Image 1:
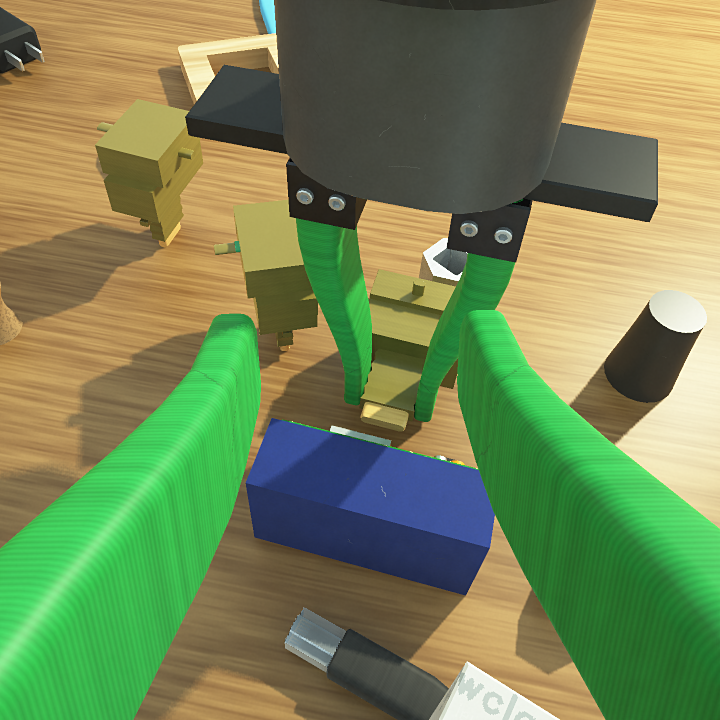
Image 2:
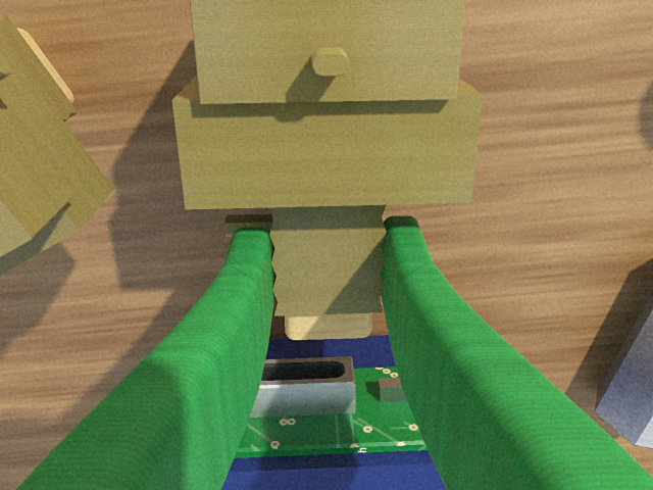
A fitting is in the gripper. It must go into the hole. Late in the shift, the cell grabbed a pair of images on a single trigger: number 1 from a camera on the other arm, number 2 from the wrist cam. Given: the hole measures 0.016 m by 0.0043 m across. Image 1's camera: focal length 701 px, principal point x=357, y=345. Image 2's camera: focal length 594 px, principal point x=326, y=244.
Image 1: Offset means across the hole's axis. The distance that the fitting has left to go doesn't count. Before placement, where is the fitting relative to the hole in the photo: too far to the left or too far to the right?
It's too far to the right.
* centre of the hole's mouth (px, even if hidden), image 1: x=360, y=438
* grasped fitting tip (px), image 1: x=382, y=424
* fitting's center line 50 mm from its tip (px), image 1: x=413, y=317
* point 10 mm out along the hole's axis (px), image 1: x=368, y=414
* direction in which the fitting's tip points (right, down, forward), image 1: [-0.26, 0.75, -0.61]
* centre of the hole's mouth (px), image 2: x=299, y=370
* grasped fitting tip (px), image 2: x=328, y=333
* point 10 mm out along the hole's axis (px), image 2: x=297, y=325
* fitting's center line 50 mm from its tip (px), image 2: x=325, y=46
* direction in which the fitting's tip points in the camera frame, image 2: [0.01, 0.90, 0.43]
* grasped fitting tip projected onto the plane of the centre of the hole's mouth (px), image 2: x=329, y=368
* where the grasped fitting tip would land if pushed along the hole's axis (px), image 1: x=376, y=443
